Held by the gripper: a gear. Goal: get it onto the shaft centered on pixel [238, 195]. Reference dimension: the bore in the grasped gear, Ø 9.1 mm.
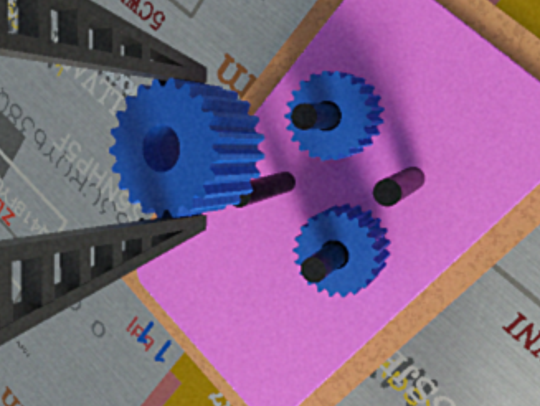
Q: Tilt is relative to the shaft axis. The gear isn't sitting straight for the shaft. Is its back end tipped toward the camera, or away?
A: Away
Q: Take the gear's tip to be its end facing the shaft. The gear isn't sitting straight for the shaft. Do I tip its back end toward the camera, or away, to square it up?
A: Toward
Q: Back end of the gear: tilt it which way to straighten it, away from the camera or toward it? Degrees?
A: Toward the camera, 5°
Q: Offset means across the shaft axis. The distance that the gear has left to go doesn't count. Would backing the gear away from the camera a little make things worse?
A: No
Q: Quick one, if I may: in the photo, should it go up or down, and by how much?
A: Down, 12.5 mm
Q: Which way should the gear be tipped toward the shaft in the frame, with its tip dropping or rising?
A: rising
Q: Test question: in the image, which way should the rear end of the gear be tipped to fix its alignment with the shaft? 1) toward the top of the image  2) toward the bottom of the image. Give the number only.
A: 2
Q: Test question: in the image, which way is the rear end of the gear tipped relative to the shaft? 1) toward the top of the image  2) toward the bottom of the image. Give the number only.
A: 1
